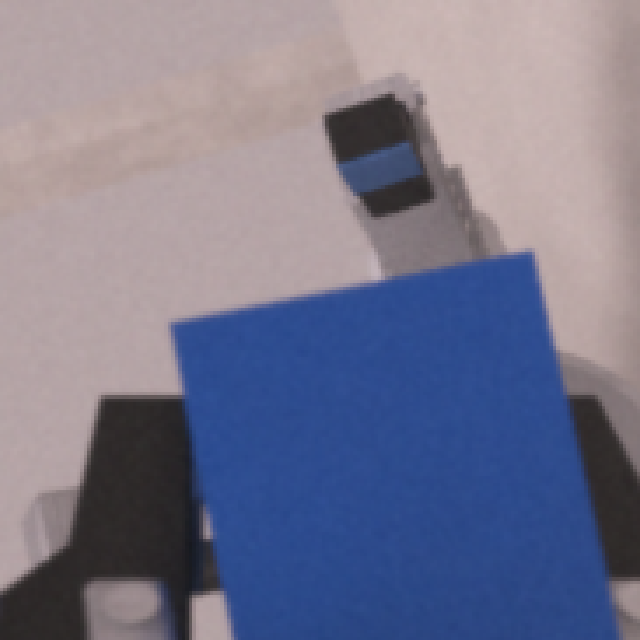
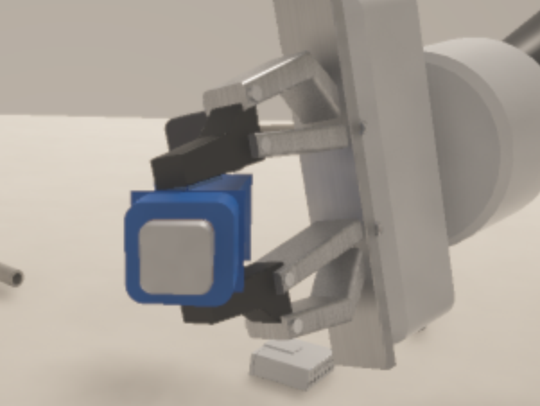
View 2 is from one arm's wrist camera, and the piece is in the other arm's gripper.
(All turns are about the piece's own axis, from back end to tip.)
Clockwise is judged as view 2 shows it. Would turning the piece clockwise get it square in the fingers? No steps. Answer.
No
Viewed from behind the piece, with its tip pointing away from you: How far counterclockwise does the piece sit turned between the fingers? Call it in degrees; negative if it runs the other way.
11
